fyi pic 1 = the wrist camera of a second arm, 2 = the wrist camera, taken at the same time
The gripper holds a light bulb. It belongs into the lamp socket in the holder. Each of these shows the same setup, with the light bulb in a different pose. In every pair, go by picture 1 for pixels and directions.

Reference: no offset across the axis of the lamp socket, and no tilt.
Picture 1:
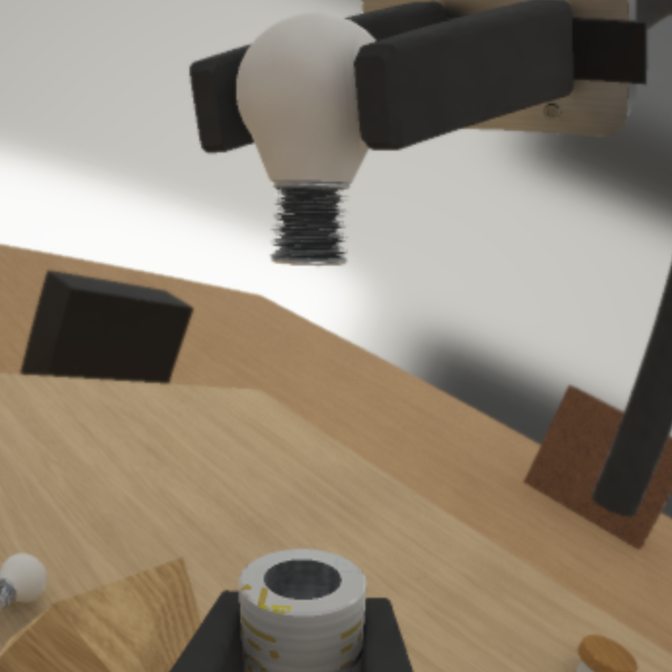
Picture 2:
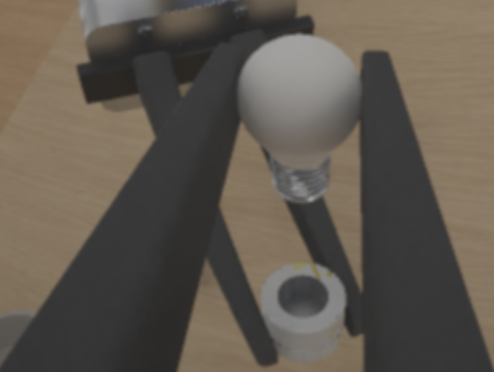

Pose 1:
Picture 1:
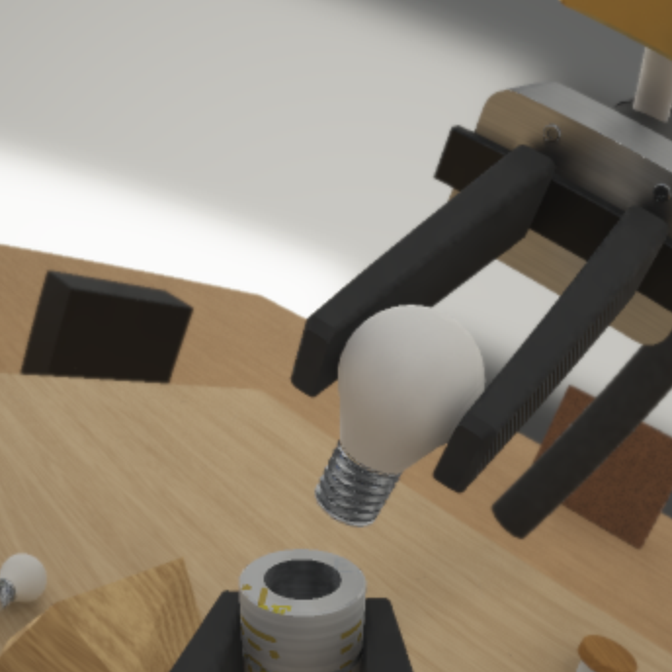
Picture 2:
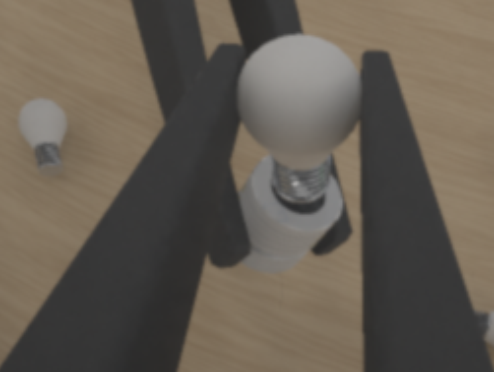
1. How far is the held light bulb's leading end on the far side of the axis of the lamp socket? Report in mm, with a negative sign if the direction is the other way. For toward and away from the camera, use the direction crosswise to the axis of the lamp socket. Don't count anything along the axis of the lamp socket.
4

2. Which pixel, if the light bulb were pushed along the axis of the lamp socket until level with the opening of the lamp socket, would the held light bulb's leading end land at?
(342, 566)

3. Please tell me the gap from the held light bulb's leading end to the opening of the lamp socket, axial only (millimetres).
12

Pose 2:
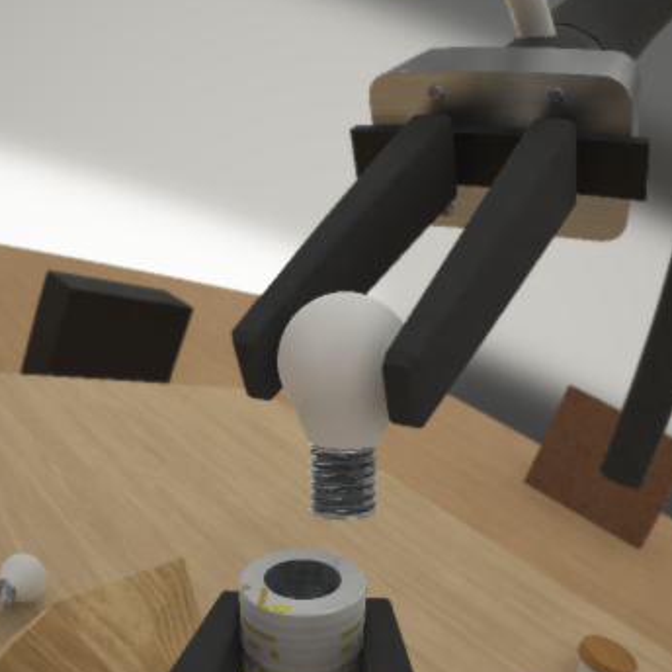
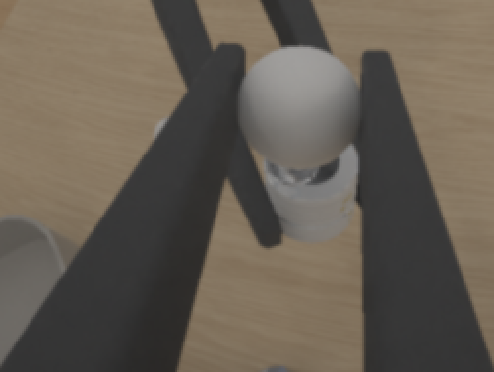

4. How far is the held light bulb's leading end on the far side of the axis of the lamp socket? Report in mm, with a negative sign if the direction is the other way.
5

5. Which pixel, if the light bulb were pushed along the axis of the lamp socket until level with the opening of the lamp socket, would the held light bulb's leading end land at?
(340, 565)

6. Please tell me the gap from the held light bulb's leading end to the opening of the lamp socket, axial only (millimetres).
11

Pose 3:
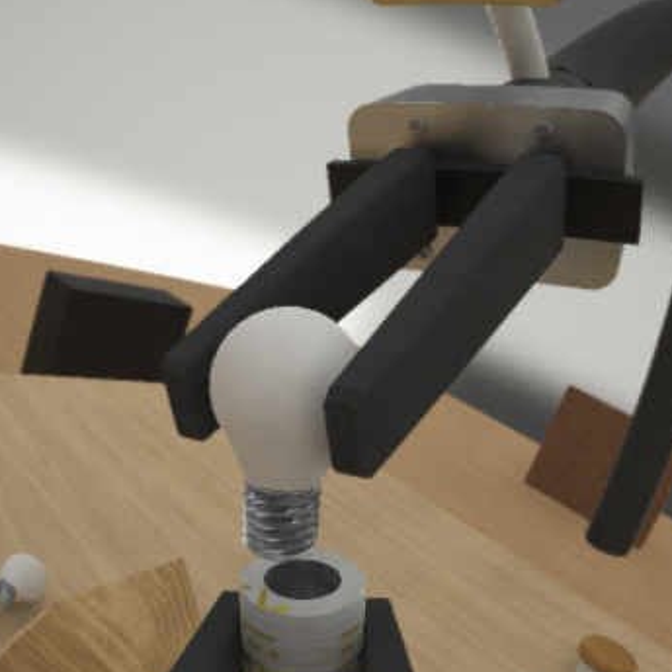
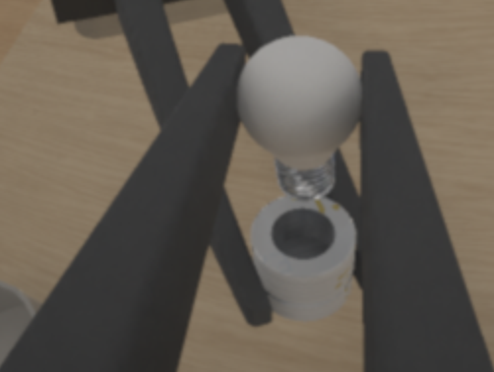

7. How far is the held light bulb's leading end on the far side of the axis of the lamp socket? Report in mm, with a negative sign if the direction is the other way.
-6

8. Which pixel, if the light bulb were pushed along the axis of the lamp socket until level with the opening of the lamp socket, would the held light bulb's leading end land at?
(280, 597)

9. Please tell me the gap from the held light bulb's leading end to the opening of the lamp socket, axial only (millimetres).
10
